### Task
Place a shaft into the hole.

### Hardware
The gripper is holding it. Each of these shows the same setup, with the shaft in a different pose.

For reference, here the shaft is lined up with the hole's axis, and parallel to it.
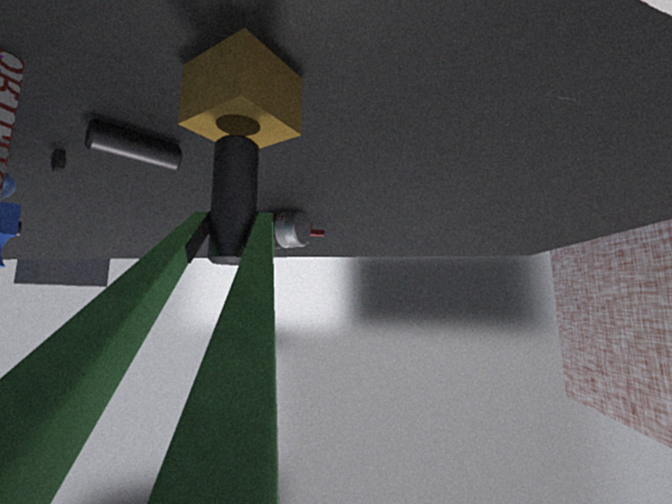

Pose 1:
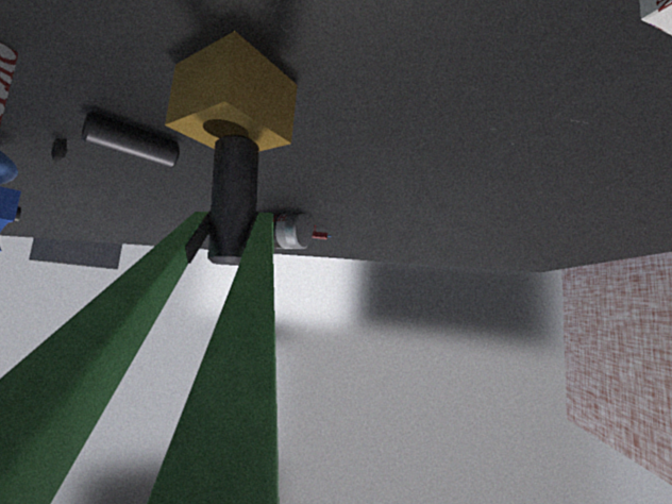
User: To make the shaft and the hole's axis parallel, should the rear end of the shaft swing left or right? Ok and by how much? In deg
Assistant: 4° left
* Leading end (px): (237, 142)
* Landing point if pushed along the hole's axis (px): (238, 135)
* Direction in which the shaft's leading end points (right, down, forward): [0.01, -0.98, 0.17]
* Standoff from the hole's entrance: 3.5 mm

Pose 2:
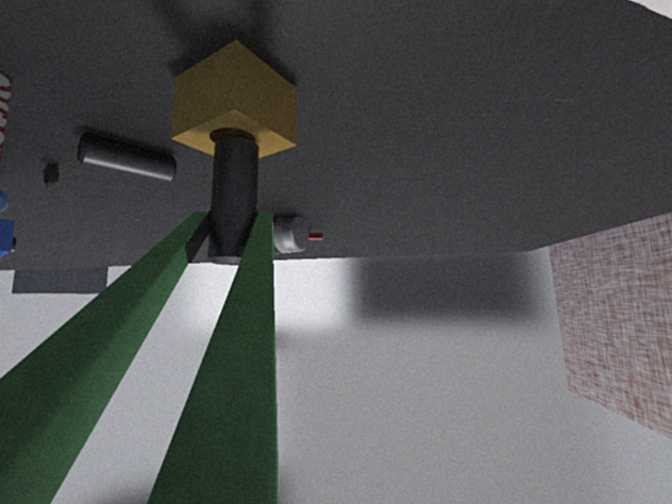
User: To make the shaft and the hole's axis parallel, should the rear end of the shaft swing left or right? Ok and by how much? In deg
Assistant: 2° right
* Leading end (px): (237, 142)
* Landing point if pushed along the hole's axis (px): (237, 140)
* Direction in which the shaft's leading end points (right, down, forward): [0.01, -0.98, 0.17]
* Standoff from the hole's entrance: 1.2 mm

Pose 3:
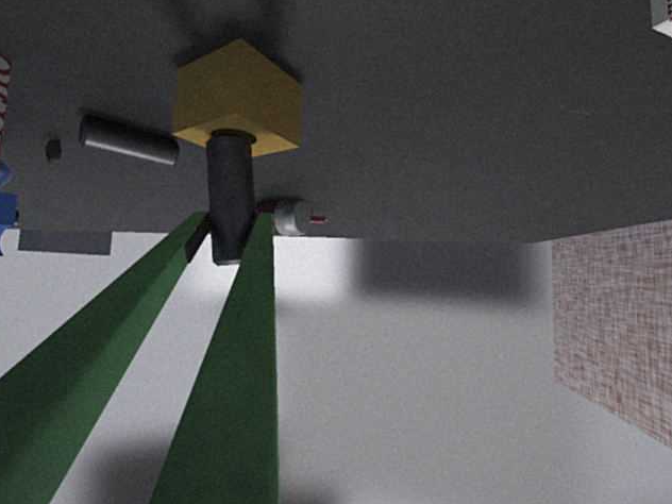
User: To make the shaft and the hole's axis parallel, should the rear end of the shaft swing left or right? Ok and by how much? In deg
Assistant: 7° left
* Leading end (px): (228, 139)
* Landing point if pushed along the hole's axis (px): (228, 137)
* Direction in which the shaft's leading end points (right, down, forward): [-0.07, -1.00, 0.06]
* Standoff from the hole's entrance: 1.1 mm

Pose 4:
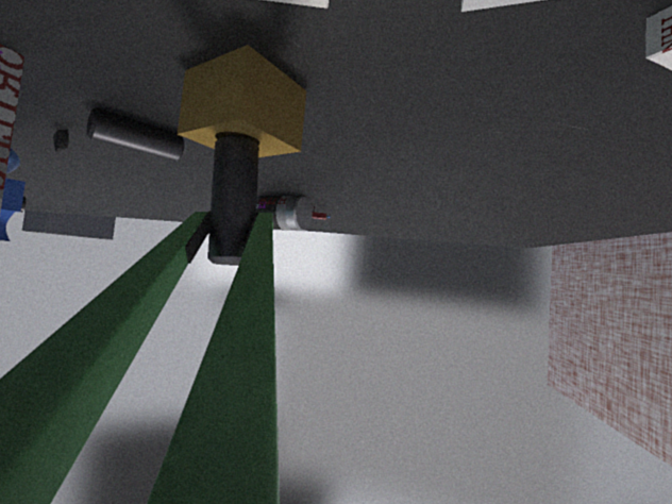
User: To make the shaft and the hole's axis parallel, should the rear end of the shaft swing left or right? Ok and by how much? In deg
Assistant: 3° left
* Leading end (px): (237, 142)
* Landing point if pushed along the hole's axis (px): (237, 140)
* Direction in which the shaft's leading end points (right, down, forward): [0.01, -0.98, 0.17]
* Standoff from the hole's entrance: 1.2 mm

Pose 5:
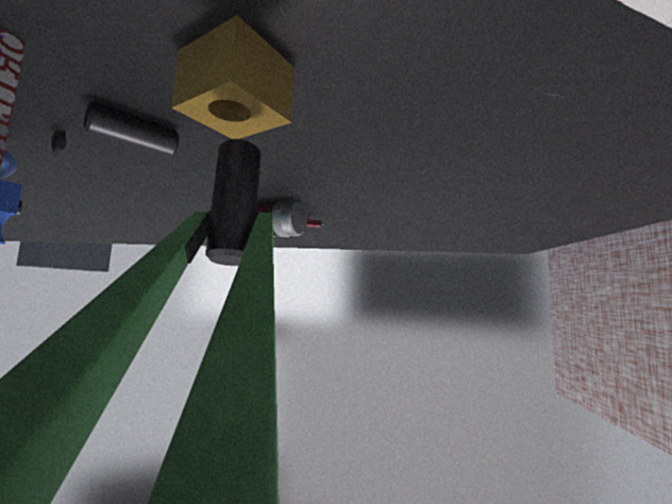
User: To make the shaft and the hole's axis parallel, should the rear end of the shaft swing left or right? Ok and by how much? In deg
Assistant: 1° right
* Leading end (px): (240, 148)
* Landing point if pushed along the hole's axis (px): (243, 114)
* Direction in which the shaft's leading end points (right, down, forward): [0.01, -0.94, 0.35]
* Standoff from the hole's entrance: 17.2 mm

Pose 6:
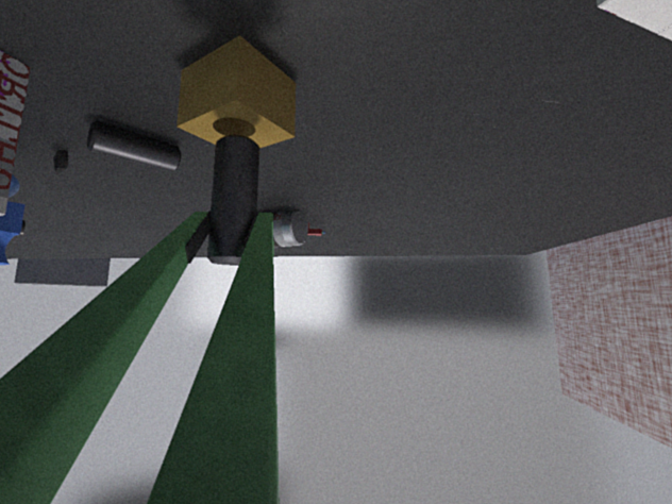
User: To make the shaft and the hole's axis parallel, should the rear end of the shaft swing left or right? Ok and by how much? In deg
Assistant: 1° right
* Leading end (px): (238, 142)
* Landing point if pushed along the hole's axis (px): (239, 121)
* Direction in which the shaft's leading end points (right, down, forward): [0.02, -0.98, 0.18]
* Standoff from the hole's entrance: 10.6 mm

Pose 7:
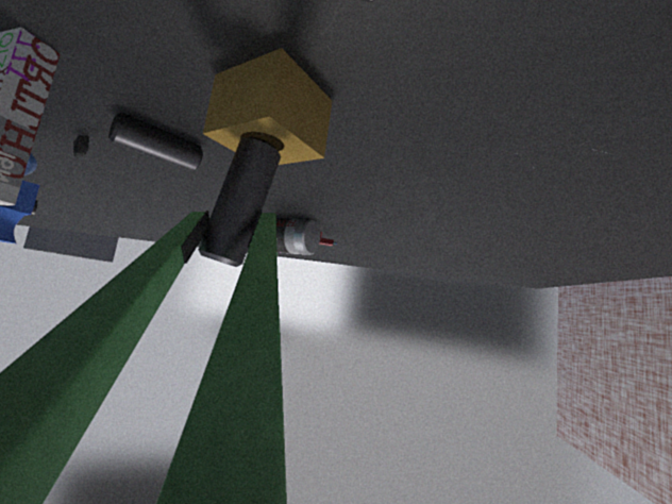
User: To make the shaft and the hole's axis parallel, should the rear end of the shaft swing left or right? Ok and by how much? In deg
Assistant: 10° right
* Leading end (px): (261, 146)
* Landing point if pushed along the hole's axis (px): (262, 142)
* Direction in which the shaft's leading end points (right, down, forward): [0.31, -0.94, 0.17]
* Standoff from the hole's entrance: 1.7 mm
